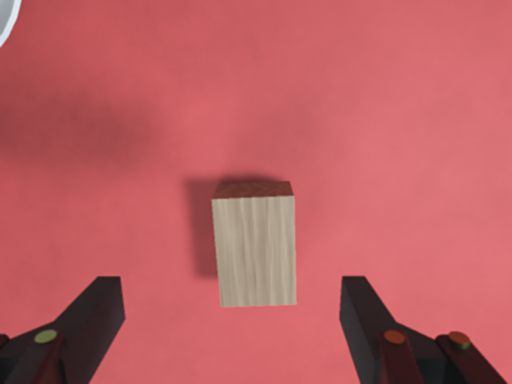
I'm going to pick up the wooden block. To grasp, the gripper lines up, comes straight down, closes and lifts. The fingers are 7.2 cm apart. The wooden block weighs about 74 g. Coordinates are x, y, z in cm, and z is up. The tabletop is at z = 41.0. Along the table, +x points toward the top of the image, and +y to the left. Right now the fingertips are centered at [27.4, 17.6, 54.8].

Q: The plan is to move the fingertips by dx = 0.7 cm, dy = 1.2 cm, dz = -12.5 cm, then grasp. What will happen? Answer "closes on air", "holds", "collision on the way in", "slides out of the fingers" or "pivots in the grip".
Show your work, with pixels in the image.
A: Open fingertips: [171, 180] and [283, 180]
Their height above the table: 1.3 cm
Way in: a finger hits the wooden block at [285, 201].
Answer: collision on the way in

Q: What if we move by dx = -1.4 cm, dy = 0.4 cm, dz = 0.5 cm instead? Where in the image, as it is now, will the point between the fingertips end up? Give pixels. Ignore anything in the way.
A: [219, 342]

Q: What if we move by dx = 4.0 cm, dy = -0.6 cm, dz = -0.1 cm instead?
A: [249, 181]

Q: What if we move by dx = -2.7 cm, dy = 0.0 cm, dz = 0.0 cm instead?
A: [232, 365]
